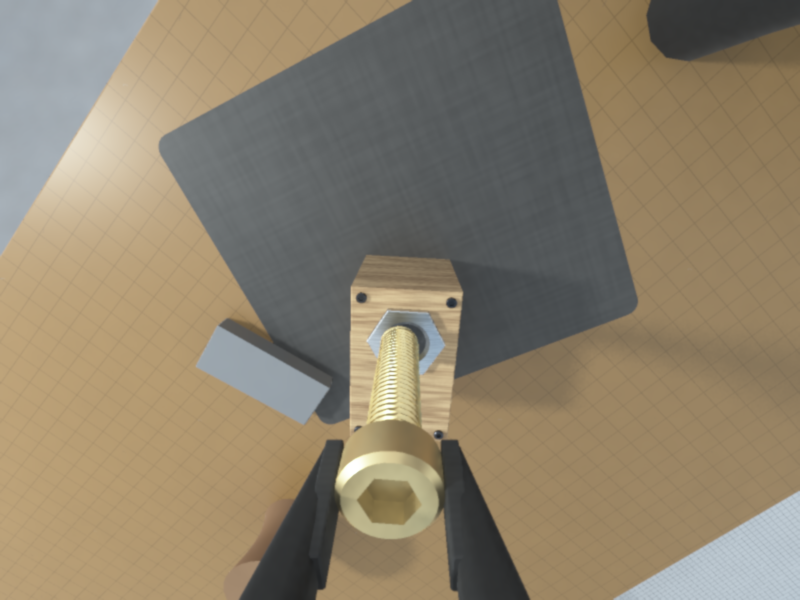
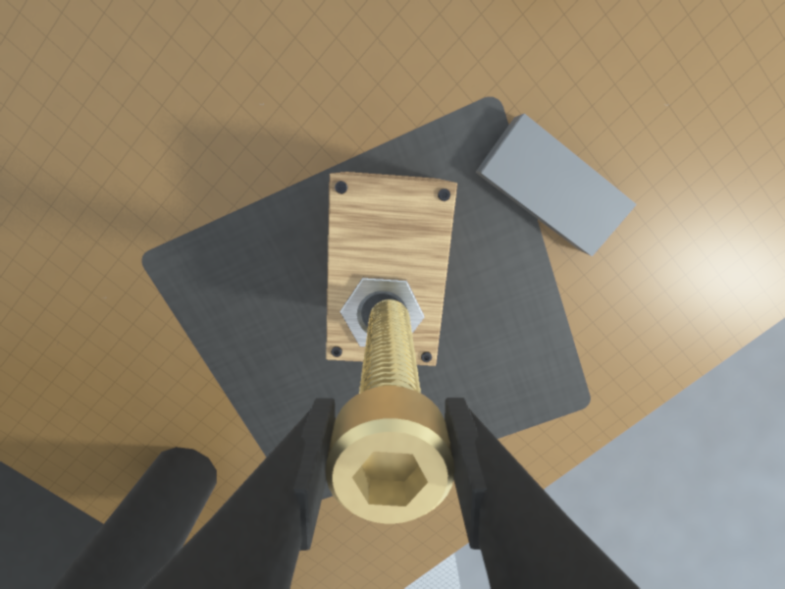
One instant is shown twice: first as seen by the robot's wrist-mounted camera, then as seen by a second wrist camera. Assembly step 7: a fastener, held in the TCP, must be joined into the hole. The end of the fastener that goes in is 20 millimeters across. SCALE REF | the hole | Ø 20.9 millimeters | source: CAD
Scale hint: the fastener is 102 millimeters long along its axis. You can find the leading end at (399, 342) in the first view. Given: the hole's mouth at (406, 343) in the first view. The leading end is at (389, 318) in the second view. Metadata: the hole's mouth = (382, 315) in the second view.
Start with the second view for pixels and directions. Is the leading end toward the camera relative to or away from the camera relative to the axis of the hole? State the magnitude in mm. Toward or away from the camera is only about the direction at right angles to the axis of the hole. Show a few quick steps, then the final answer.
The second view: leading end at (389, 318), hole at (382, 315)
The first view: leading end at (399, 342), hole at (406, 343)
Let g be the gap along the axis, d the offset away from the second view's camera, and s the offset to the right in the second view
s ≈ 3.5 mm
In the second view it looks 1.2 mm out along the axis: 0.36 g + 0.93 d - 0.02 s = 1.2
In the first view it looks -0.4 mm out along the axis: 0.43 g - 0.9 d + 0.01 s = -0.4
Solving: g = 1.0 mm, d = 1.0 mm
Answer: 1.0 mm away
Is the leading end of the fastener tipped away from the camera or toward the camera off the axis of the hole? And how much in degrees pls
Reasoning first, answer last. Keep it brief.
If it were straight, the fastener would be seen about 22° from end-on
It's seen about 22° from end-on
Its rear end leans 22 - 22 = 0°
Answer: 0°
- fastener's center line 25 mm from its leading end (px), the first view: (397, 366)
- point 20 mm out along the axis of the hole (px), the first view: (405, 362)
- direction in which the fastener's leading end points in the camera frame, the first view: [0.03, -0.33, 0.94]
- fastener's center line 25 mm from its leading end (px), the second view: (389, 340)
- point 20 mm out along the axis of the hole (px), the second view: (381, 331)
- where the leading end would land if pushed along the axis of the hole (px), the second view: (389, 317)
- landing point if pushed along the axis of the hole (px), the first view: (399, 342)
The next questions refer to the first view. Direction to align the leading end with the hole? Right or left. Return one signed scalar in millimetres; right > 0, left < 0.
3.5
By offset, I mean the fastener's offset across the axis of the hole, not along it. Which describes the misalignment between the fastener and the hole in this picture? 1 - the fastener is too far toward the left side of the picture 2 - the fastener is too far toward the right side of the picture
1
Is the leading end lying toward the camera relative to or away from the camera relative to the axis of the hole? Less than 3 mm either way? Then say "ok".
ok
